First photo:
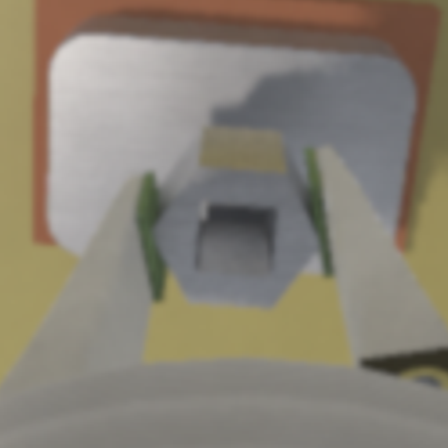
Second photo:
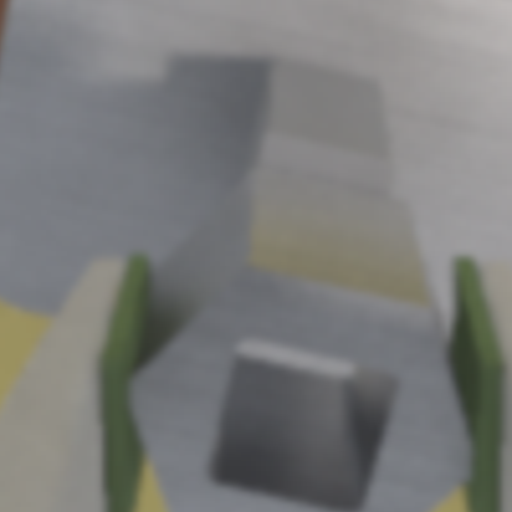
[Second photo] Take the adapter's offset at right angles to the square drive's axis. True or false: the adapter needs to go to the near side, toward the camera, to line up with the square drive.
True
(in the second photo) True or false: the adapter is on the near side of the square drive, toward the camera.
False
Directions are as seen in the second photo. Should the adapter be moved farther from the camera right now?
No
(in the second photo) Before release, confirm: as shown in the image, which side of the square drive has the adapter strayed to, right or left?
Left
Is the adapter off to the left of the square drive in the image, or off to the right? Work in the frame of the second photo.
It's off to the left.
